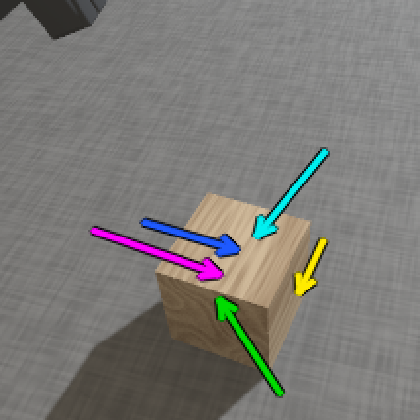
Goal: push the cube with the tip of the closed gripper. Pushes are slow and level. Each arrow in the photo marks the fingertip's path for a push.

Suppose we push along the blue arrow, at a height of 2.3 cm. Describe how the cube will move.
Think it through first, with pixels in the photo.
The push goes from (144, 222) to (236, 249).
In the photo, it goes mostly right.
The center of mass is at (238, 281). Projected to the push's height, it's at (237, 277).
The push's line passes above the center of mass.
Pushing right, above the center of mass, turns it clockwise.
Answer: It slides, and turns clockwise by about 20° (seen from above).
